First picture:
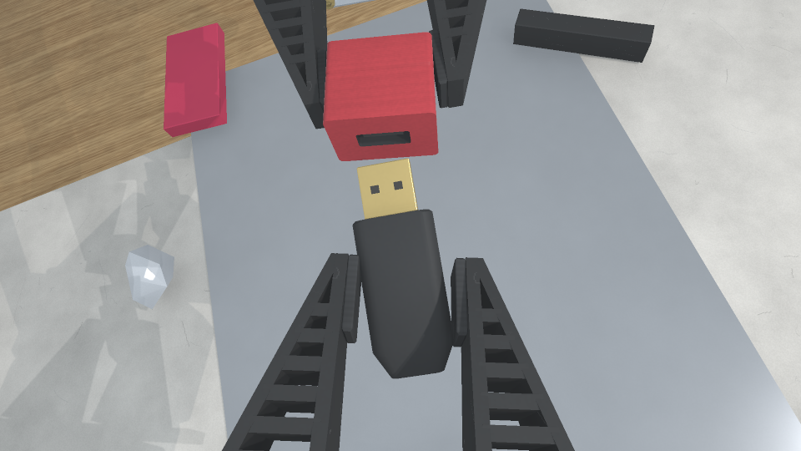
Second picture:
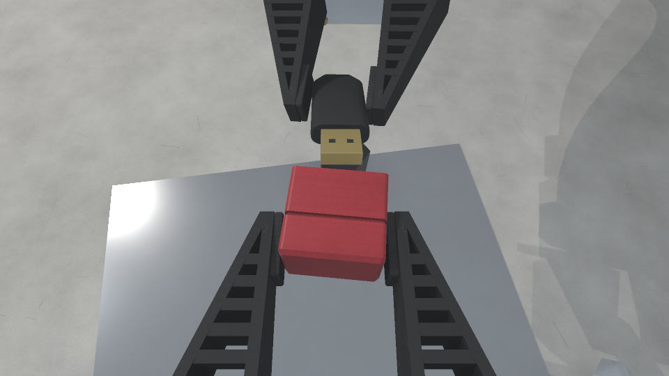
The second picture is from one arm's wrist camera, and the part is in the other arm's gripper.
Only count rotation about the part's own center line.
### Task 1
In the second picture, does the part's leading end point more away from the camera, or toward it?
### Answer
toward
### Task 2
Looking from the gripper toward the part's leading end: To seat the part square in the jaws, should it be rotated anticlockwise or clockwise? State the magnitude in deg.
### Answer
clockwise, 4.4°
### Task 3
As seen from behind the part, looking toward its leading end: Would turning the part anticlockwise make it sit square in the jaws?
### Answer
no
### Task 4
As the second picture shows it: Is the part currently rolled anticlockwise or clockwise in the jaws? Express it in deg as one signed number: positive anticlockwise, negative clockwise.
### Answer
-4.4
